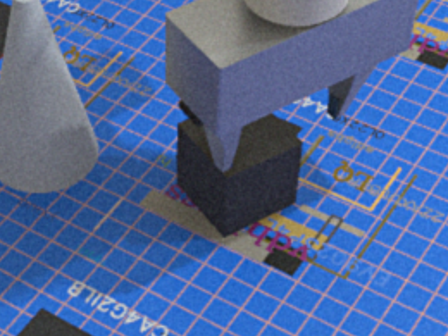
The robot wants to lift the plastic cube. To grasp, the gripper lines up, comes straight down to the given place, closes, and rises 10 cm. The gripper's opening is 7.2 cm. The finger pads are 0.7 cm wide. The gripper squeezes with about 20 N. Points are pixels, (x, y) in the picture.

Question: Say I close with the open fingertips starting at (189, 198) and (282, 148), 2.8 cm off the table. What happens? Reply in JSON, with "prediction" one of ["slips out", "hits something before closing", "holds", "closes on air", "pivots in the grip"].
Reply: {"prediction": "holds"}
